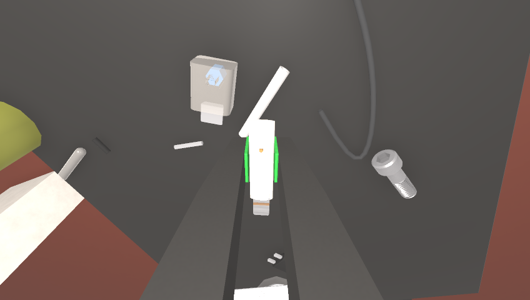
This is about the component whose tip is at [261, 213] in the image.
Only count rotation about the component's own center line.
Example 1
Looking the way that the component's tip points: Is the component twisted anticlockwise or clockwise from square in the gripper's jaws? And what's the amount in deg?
clockwise, 4°

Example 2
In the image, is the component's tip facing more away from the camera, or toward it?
away

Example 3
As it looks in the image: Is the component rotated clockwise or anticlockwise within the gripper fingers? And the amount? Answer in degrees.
clockwise, 4°
